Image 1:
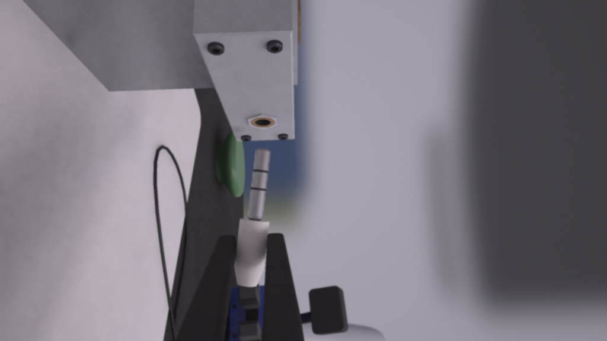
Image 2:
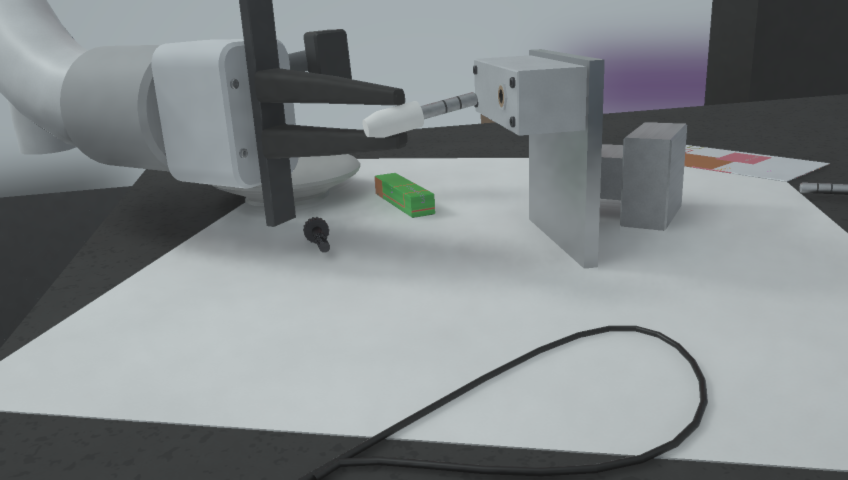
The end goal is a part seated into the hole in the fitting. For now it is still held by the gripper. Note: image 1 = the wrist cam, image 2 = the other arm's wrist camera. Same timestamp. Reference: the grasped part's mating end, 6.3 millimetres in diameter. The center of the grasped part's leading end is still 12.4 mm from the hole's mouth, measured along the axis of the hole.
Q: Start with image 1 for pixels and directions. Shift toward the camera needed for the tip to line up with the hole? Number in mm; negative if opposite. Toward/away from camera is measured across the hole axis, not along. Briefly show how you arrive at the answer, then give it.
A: Image 1: tip at (263, 149), hole at (262, 122)
Image 2: tip at (475, 98), hole at (501, 96)
Let g be the gap along the axis, d the offset away from image 1's camera, and s the offset to the right in image 1
s ≈ 0.0 mm
In image 1 it looks 11.2 mm out along the axis: 0.91 g + 0.43 d = 11.2
In image 2 it looks 12.0 mm out along the axis: 0.96 g - 0.26 d - 0.06 s = 12.0
Solving: g = 12.4 mm, d = -0.3 mm
Final answer: -0.3

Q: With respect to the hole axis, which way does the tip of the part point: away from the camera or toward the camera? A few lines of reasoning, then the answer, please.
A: If it were straight, the part would be seen about 69° from end-on
It's seen about 82° from end-on
Its rear end leans 82 - 69 = 13° away from the camera, so its tip points toward the camera
Final answer: Toward

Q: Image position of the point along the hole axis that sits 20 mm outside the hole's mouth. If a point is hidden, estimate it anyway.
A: (263, 166)

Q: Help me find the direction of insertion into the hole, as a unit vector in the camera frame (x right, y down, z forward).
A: [-0.04, -0.95, 0.31]

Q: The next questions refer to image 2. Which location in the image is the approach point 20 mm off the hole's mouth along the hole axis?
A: (460, 99)

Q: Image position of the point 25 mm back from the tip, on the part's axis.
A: (428, 111)

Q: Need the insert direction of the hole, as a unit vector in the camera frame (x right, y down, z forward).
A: [0.98, -0.10, 0.15]

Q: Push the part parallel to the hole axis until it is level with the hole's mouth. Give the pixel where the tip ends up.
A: (501, 96)

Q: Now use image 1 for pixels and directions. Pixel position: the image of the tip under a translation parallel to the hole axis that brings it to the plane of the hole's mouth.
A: (262, 122)
